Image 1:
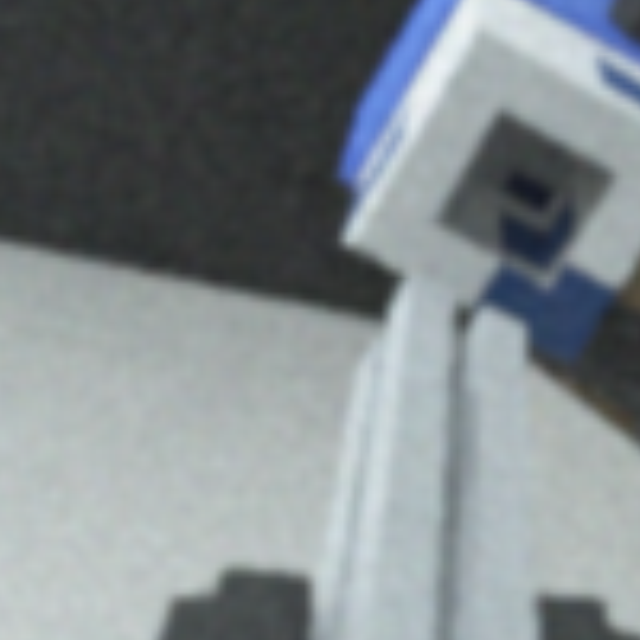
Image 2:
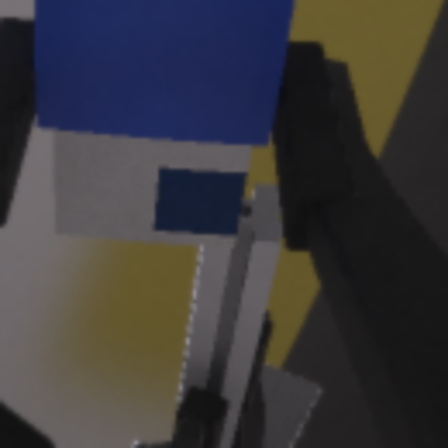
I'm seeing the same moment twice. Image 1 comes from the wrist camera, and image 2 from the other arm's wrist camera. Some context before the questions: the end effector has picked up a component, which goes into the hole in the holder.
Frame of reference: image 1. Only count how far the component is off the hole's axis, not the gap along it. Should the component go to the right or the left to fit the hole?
It should go to the right.
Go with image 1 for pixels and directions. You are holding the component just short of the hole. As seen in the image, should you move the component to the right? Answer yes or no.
Yes
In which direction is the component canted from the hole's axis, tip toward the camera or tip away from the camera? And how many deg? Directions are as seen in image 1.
0°
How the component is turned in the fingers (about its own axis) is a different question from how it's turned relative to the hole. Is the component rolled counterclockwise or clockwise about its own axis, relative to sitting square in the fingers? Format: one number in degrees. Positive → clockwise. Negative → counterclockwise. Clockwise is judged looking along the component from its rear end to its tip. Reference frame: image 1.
22
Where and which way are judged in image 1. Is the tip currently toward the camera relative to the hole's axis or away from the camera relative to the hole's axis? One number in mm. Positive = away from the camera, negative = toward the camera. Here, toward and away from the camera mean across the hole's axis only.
11.1
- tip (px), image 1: (440, 350)
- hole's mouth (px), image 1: (525, 198)
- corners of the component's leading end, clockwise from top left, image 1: (412, 271), (524, 326), (467, 427), (356, 374)
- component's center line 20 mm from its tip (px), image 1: (432, 451)
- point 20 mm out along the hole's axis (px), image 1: (529, 277)
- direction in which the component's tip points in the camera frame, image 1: [0.00, -0.22, 0.98]
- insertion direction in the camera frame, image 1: [0.00, -0.22, 0.98]
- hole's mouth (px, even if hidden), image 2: (149, 177)
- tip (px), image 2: (244, 210)
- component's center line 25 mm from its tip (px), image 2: (226, 307)
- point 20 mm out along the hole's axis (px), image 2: (143, 263)
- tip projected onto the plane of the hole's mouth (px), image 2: (249, 181)
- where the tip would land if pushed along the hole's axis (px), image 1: (442, 323)
